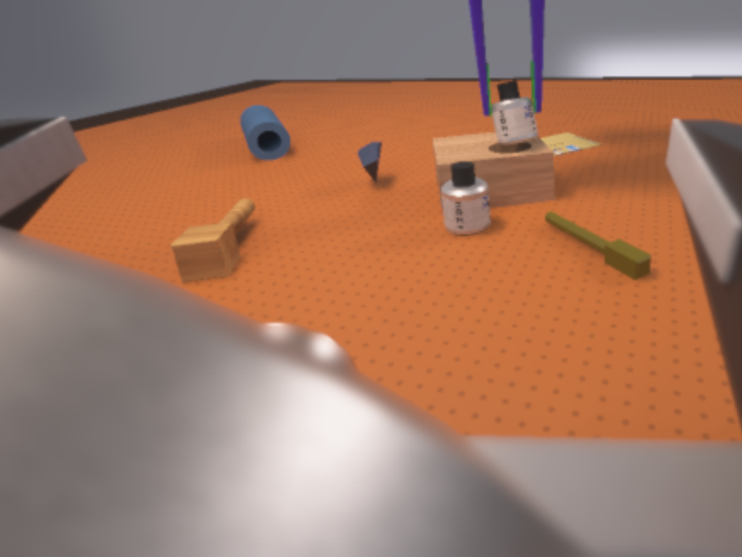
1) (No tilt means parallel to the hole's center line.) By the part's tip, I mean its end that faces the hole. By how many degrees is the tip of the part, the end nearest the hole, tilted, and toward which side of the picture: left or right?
8° to the right
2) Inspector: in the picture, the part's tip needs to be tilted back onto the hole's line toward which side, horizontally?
Left
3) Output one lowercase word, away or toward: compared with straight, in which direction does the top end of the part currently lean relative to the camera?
away
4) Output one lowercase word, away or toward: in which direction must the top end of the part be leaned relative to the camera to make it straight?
toward
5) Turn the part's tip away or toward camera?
away
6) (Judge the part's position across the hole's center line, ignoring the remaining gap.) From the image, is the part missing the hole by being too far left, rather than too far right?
No
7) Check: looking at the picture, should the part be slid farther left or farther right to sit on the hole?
Farther left
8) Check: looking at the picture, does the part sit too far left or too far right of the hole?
Too far right
